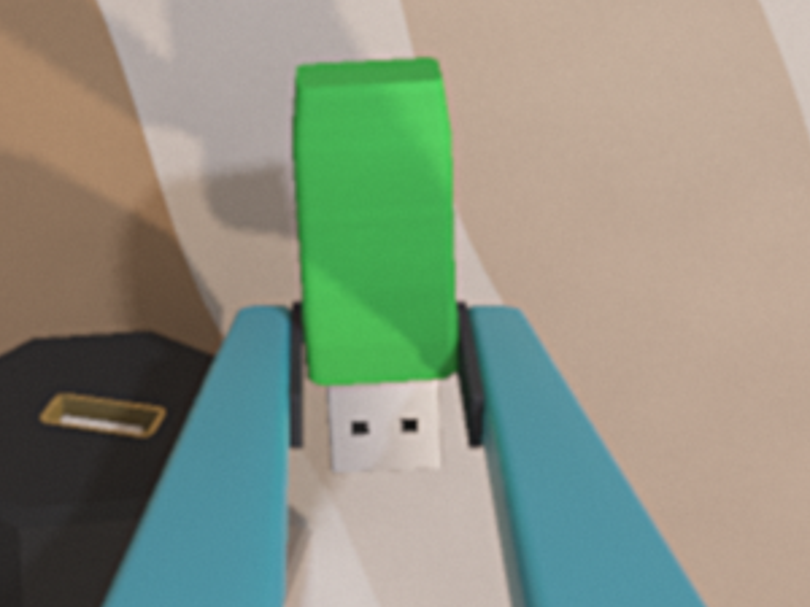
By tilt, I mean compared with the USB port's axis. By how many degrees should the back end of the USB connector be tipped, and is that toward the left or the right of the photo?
4°, toward the right.
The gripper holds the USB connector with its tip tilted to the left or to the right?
The tip is tilted to the right.
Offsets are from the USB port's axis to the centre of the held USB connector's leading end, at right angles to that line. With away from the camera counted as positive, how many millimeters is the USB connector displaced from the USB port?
-10.6 mm
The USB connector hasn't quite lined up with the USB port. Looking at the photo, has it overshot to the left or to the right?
It has overshot to the right.
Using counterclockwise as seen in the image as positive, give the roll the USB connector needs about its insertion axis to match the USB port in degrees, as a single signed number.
-13
